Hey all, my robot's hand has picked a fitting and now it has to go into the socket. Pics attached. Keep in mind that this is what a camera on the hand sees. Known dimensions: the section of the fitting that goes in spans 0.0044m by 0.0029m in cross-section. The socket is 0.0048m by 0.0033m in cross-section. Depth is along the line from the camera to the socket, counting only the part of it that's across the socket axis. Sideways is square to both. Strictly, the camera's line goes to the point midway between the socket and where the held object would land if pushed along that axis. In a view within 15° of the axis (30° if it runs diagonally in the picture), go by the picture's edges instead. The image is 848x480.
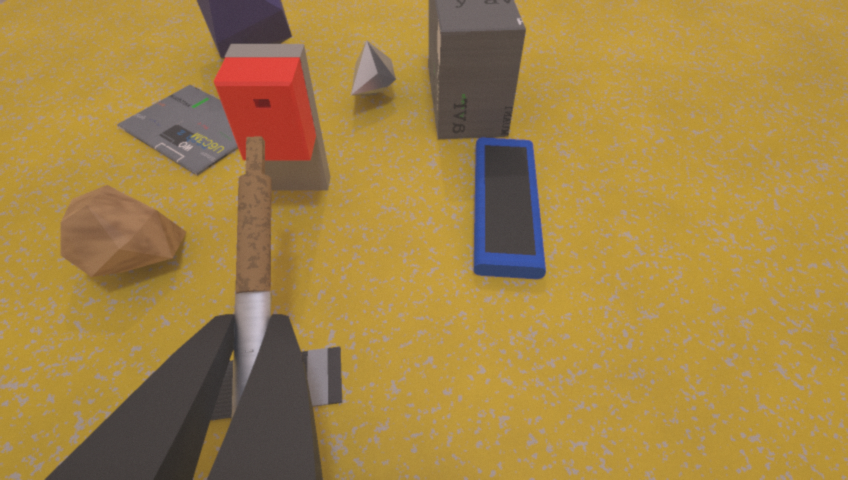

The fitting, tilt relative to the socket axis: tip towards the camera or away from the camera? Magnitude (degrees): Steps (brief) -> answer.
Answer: If it were straight, the fitting would be seen about 42° from end-on
It's seen about 62° from end-on
Its back end leans 62 - 42 = 20° away from the camera, so its tip points towards the camera
So: Towards, 20°
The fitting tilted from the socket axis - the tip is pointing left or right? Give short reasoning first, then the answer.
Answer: Tip at (255, 139)
50 mm back along its center line: (252, 315)
If it were straight, that would be at (204, 284)
The difference has a component of 59.9 px right
At about 4.46 px/mm, that's 59.9 / 4.46 = 13.4 mm
Its back end leans asin(13.4 / 50) = 16° that way, so its tip points left
So: Left
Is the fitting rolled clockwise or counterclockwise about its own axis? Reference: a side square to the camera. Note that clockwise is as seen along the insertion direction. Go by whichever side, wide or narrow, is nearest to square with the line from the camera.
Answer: Counterclockwise
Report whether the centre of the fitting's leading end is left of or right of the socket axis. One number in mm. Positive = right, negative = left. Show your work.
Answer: Tip at (255, 139), socket at (262, 104)
Gap along the axis ≈ 16.8 mm
Pushed straight in, it lands at (268, 104)
Its miss has a component of 5.5 px right
Scale that way ≈ 3.52 px/mm
Offset = 5.5 / 3.52 = 1.6 mm
So: 1.6
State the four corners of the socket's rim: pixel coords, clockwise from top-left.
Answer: (253, 99), (268, 99), (271, 108), (256, 108)
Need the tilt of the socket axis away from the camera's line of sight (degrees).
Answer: 38°
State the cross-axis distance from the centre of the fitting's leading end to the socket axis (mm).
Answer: 1.7 mm
